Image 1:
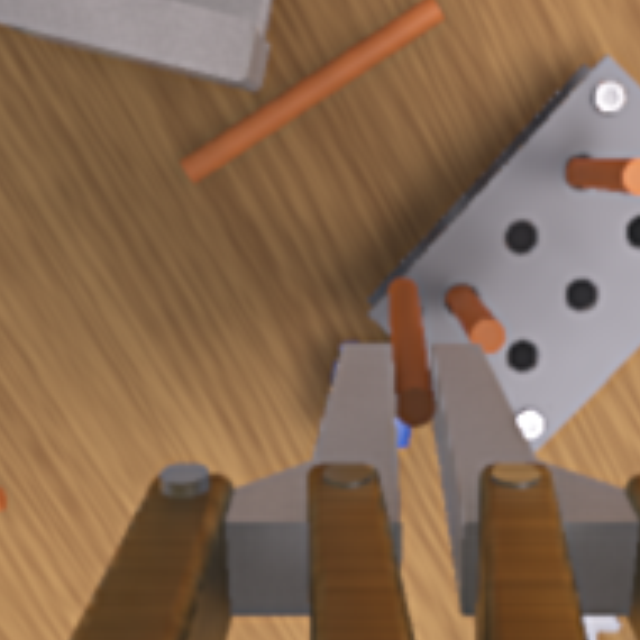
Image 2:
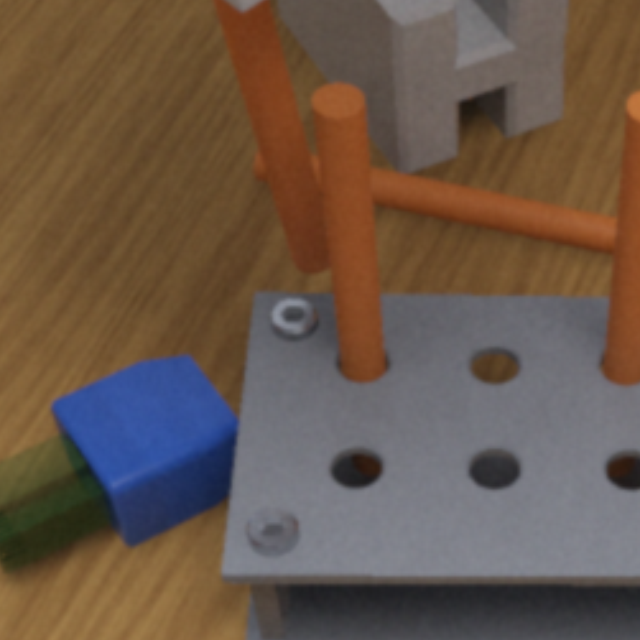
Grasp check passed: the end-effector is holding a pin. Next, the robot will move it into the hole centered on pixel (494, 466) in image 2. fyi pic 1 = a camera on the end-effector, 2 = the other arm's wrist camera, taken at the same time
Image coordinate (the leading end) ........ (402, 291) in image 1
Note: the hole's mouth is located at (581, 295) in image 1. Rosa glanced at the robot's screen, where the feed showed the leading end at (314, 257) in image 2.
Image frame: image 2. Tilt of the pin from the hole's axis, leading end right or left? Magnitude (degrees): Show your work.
Leading end at (314, 257)
30 mm back along its center line: (262, 73)
If it were straight, that would be at (290, 59)
The difference has a component of 28.7 px left
At about 9.22 px/mm, that's 28.7 / 9.22 = 3.1 mm
Its rear end leans asin(3.1 / 30) = 6° that way, so its leading end points right
Answer: Right, 6°

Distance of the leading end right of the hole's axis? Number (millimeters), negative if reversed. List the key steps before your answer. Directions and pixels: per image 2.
Leading end at (314, 257), hole at (494, 466)
Gap along the axis ≈ 7.6 mm
Pushed straight in, it lands at (320, 299)
Its miss has a component of 163.2 px left
Scale that way ≈ 8.03 px/mm
Offset = 163.2 / 8.03 = 20.3 mm
Answer: -20.3

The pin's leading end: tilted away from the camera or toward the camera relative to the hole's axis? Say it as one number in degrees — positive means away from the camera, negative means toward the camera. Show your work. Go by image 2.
If it were straight, the pin would be seen about 46° from end-on
It's seen about 43° from end-on
Its rear end leans 46 - 43 = 3° toward the camera, so its leading end points away from the camera
Answer: 3

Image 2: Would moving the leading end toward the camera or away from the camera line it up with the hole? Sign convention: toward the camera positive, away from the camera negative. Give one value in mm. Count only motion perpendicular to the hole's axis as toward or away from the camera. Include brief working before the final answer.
Image 2: leading end at (314, 257), hole at (494, 466)
Image 1: leading end at (402, 291), hole at (581, 295)
Let g be the gap along the axis, d the offset away from image 2's camera, and s the offset to the right in image 2
s ≈ -20.3 mm
In image 2 it looks 26.1 mm out along the axis: 0.61 g + 0.79 d + 0.07 s = 26.1
In image 1 it looks -28.3 mm out along the axis: 0.25 g - 0.96 d + 0.11 s = -28.3
Solving: g = 7.4 mm, d = 29.1 mm
Answer: 29.1
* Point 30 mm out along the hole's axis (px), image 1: (620, 319)
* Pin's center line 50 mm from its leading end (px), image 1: (412, 380)
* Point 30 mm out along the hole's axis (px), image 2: (495, 291)
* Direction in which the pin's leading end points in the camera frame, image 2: [0.05, 0.50, 0.87]
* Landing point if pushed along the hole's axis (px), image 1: (401, 286)
